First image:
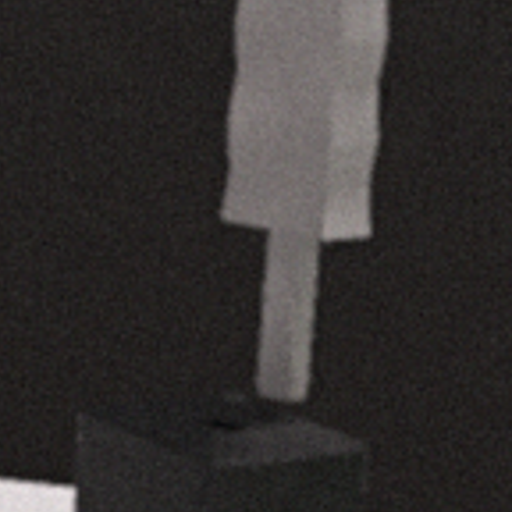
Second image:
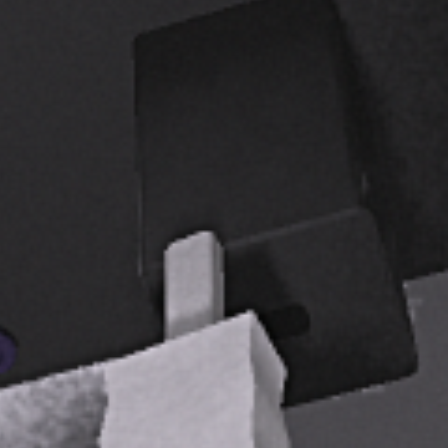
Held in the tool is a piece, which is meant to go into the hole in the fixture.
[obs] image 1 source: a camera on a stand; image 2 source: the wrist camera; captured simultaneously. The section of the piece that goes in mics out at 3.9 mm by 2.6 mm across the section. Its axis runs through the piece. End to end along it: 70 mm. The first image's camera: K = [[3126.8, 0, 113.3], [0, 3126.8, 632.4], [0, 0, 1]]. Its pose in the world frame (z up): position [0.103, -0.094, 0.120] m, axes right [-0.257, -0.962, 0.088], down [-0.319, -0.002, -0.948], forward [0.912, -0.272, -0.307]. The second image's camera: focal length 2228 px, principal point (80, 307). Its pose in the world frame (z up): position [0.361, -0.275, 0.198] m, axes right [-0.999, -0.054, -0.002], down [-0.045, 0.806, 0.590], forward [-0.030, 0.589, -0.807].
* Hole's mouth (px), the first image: (224, 425)
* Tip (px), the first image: (281, 395)
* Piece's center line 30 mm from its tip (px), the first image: (310, 37)
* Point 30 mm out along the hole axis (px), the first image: (262, 58)
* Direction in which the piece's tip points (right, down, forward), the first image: [-0.06, 0.96, 0.27]
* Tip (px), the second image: (194, 249)
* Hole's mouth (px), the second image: (282, 324)
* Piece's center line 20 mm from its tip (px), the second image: (194, 418)
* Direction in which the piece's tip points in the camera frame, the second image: [0.04, -0.60, 0.80]
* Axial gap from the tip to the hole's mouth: 1 mm
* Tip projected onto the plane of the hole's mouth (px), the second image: (194, 243)
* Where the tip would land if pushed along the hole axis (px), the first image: (280, 404)

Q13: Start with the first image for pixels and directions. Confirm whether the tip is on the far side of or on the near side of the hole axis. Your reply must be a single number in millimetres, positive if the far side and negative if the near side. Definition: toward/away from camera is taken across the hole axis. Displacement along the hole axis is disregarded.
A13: 9

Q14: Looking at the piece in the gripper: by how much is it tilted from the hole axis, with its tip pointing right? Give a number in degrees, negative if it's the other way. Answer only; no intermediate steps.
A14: 2

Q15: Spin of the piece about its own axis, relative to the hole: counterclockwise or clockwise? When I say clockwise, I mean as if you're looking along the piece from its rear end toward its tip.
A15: Counterclockwise

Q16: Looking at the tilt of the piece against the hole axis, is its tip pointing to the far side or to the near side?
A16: Near side

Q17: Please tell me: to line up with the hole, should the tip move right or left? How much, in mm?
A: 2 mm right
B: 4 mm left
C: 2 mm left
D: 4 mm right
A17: B

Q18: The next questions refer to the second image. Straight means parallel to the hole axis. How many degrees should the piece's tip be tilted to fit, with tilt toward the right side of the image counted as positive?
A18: -2°

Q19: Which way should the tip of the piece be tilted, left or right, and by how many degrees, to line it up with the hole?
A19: Left, 2 degrees
